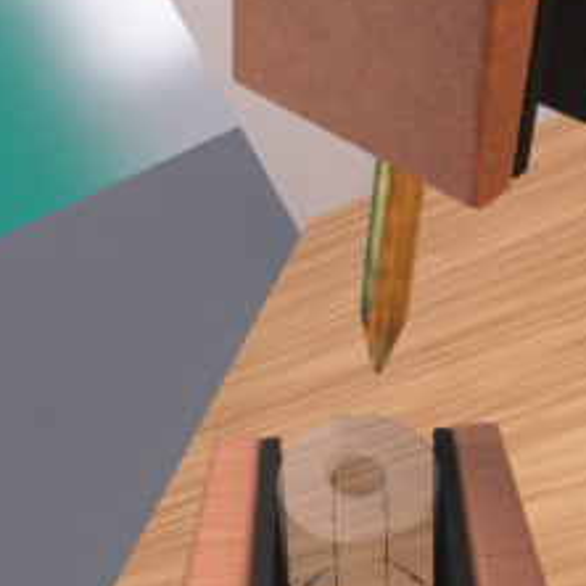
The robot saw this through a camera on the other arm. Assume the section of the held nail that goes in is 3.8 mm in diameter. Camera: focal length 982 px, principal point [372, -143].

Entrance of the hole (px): [358, 469]
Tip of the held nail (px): [377, 372]
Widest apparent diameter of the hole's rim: 54 px
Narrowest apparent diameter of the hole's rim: 42 px
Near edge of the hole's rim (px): [358, 490]
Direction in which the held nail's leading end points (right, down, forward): [-0.10, 0.96, 0.26]
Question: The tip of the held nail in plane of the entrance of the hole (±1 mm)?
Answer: No
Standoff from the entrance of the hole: 0.0070 m
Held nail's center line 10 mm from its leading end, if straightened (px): [373, 254]
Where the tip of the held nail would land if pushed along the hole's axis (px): [379, 452]
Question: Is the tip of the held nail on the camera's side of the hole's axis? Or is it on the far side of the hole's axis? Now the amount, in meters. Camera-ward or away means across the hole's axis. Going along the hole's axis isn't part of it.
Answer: 0.0016 m to the far side
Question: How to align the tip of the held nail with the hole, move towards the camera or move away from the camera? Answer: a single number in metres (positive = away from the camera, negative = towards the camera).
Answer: -0.0016
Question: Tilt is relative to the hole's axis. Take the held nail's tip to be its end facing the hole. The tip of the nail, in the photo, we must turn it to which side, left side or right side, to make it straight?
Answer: right
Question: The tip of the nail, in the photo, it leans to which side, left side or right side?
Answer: left
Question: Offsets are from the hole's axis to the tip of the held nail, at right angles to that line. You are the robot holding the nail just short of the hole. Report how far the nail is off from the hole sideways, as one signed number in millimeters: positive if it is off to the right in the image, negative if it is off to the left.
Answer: +1.7 mm
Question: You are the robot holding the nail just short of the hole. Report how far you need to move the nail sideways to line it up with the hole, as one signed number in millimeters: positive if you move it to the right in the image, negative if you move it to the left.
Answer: -1.7 mm
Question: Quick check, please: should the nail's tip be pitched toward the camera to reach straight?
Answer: Yes
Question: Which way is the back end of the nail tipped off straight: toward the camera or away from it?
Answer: The back end is tipped toward the camera.
